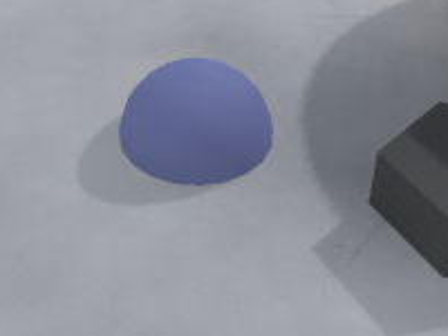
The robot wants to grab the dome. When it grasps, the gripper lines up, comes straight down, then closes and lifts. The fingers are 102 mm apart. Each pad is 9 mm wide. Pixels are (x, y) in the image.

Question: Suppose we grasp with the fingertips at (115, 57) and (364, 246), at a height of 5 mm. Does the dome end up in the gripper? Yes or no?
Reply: Yes
